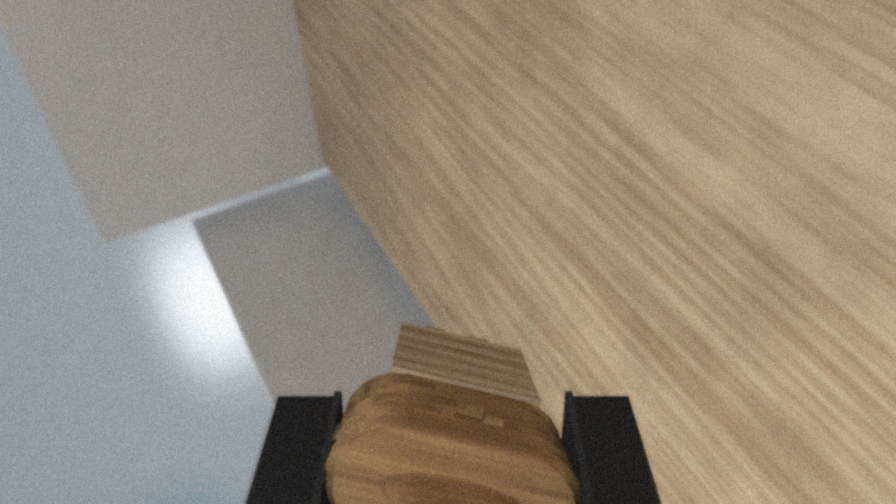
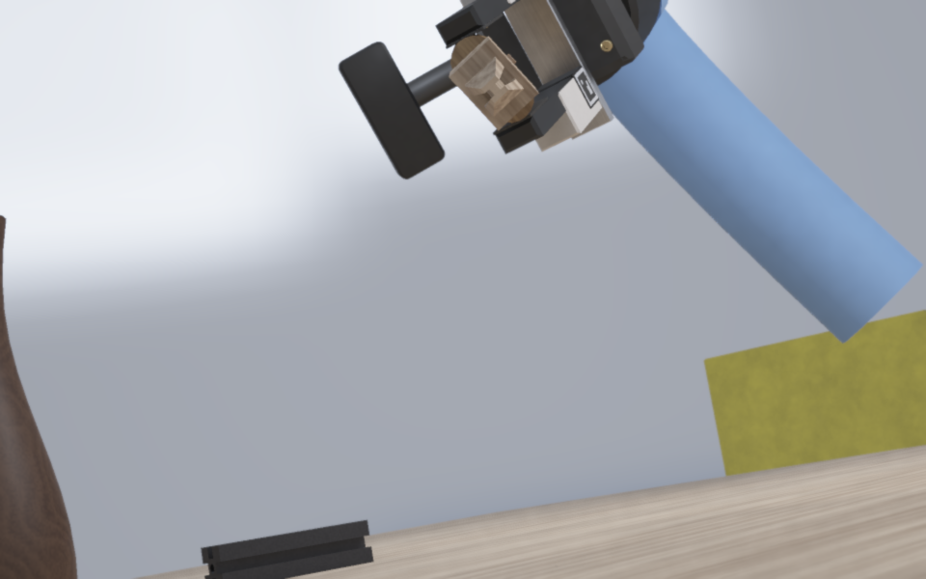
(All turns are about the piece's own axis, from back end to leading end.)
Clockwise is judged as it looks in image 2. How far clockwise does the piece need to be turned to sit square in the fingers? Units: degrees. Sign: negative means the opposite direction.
14

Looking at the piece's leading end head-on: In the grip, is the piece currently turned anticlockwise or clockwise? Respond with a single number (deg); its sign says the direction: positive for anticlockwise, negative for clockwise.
14

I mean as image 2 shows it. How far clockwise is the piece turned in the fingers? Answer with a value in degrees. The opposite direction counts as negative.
-14

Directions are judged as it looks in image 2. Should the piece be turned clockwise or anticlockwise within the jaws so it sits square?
clockwise

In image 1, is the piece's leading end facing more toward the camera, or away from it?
away
